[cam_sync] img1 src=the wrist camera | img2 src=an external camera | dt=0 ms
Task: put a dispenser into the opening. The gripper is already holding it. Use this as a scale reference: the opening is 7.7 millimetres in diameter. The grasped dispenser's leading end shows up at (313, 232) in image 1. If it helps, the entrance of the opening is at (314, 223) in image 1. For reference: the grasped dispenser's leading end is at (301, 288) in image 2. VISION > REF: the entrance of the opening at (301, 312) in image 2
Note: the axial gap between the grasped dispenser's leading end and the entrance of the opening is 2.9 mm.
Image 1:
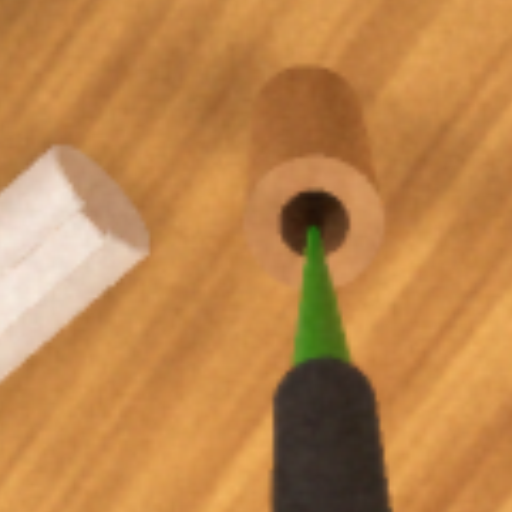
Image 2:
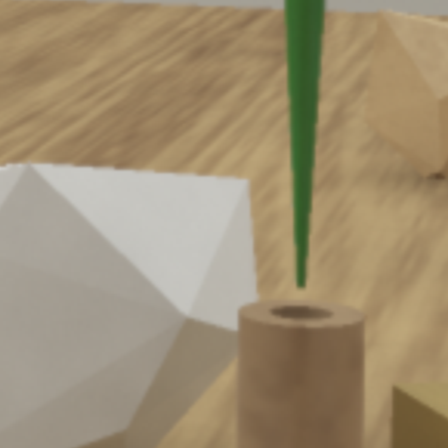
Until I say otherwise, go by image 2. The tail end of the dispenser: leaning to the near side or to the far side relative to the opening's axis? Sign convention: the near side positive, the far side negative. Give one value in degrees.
0
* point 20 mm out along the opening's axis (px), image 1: (318, 288)
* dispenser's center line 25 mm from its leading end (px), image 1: (319, 318)
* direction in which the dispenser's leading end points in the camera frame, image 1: [0.00, -0.18, 0.98]
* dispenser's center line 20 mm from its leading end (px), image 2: (303, 120)
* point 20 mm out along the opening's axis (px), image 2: (303, 144)
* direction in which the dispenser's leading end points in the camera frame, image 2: [-0.01, 1.00, 0.00]
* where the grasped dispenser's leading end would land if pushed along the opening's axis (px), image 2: (300, 312)
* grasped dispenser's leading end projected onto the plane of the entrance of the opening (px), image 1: (313, 223)
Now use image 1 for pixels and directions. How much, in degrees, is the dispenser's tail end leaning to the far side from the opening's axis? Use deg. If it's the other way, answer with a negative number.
0
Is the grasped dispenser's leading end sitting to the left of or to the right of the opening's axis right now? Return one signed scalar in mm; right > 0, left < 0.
-0.1
